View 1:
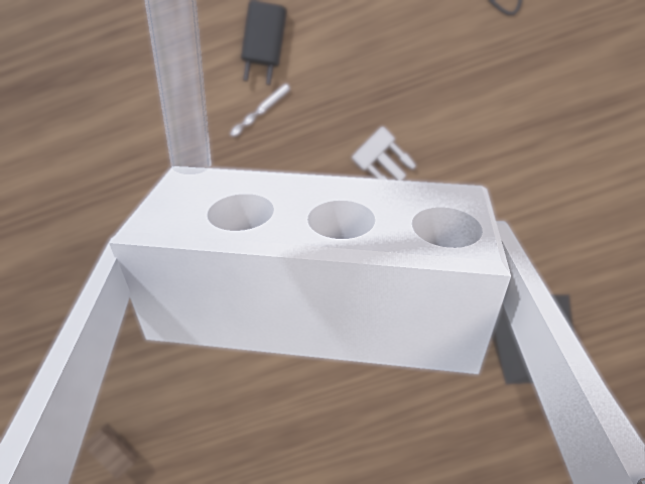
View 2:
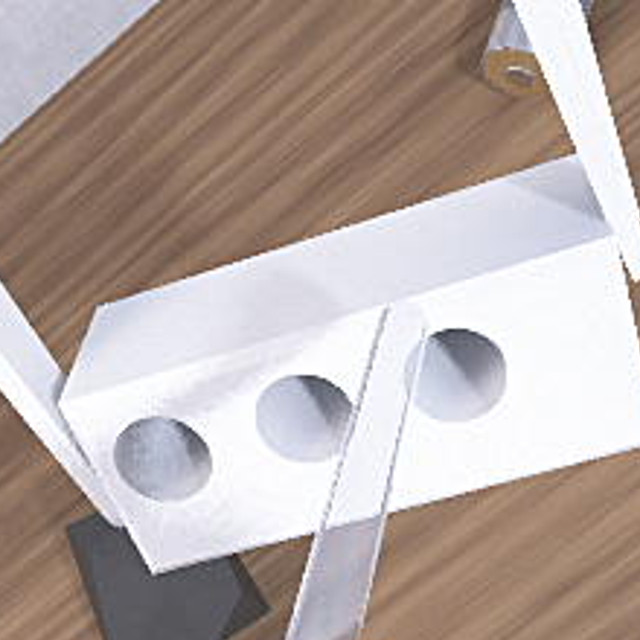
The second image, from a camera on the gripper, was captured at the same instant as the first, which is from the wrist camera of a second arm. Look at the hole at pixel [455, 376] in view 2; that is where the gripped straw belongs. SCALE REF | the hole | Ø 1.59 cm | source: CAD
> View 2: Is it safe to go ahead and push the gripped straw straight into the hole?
No. Tilt the gripped straw's back end 6 deg right, pivoting on its leading end. Move the gripped straw 7.2 mm right and 20.7 mm farther from the camera. Then push it straight in.
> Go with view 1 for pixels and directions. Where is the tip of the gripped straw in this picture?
(191, 164)
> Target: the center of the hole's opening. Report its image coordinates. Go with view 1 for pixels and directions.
(240, 211)
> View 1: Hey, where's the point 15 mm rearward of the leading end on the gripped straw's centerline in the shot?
(180, 75)
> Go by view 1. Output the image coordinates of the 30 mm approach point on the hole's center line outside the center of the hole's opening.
(222, 85)
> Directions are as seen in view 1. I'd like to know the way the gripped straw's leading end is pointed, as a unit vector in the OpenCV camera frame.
[-0.09, 0.75, 0.65]
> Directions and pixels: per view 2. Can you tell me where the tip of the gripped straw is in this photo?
(403, 324)
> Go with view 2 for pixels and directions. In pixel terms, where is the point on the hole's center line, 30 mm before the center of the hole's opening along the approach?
(458, 488)
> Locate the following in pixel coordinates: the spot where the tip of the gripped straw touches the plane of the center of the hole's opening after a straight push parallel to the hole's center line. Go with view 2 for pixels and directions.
(406, 243)
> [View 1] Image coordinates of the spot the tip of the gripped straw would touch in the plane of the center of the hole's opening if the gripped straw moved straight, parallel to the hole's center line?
(214, 271)
